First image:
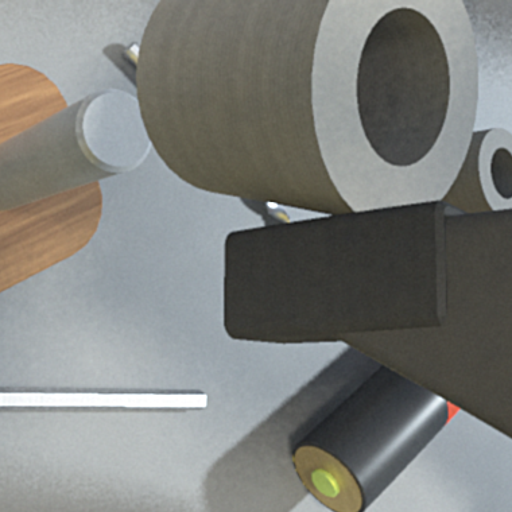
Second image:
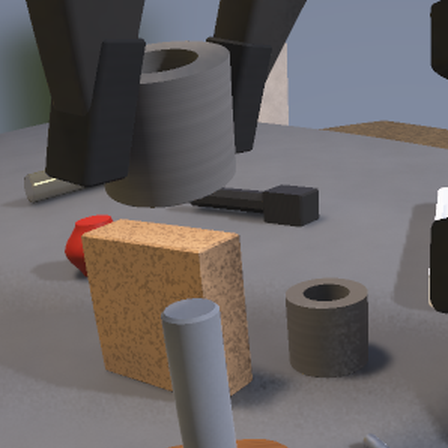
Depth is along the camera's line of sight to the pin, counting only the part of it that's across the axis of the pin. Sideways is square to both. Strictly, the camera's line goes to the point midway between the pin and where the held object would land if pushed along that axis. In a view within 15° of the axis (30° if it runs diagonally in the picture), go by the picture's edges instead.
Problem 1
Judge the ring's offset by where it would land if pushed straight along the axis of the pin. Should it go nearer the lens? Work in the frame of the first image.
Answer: No
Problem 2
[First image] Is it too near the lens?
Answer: Yes
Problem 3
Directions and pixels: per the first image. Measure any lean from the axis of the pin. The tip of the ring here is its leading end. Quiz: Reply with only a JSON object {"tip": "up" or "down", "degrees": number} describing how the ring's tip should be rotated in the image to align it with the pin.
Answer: {"tip": "down", "degrees": 15}
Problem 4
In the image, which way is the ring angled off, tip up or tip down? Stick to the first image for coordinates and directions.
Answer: Tip up
